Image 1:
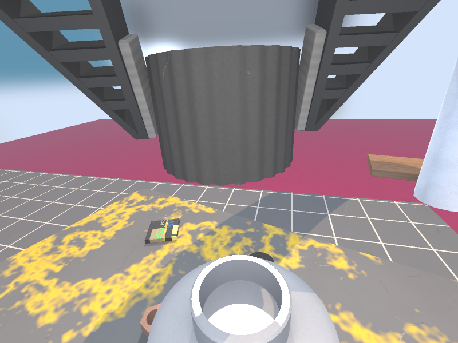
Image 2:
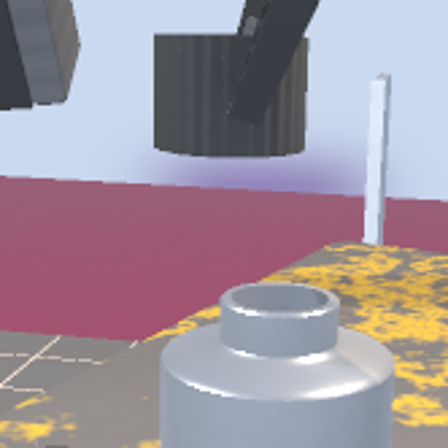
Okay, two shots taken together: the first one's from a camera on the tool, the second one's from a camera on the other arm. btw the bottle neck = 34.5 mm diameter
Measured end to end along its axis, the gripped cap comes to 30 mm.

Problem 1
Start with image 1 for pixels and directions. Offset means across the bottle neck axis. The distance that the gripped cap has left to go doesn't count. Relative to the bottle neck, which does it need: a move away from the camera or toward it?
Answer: toward

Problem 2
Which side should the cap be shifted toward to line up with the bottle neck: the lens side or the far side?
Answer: the lens side

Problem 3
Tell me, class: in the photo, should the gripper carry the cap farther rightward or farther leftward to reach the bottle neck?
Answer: It should carry it farther rightward.

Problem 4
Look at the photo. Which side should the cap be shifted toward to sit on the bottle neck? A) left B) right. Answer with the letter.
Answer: B

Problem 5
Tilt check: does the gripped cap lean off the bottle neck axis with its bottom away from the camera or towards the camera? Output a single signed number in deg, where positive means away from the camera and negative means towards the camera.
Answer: 0

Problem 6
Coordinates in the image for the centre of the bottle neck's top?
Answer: [240, 290]

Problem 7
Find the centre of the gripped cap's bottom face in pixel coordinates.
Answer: [227, 157]

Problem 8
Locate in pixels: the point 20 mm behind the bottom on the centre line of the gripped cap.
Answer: [224, 93]

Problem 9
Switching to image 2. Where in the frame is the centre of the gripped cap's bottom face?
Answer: [229, 147]

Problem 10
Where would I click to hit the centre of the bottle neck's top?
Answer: [279, 297]

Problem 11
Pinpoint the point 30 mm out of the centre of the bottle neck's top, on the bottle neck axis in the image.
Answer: [283, 194]

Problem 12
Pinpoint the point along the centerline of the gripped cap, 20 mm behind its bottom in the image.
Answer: [231, 73]

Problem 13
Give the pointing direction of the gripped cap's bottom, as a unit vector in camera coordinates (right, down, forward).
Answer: [-0.03, 0.97, 0.23]

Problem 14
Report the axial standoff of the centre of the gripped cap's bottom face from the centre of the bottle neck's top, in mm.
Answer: 43.4

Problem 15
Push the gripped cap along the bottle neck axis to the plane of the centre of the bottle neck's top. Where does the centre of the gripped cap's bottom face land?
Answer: [227, 299]

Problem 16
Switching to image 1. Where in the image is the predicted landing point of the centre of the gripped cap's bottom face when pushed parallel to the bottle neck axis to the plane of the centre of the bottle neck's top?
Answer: [232, 257]

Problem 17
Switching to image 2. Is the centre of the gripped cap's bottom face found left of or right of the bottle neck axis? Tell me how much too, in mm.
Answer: 15.1 mm left

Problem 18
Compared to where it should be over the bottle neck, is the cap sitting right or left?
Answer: left
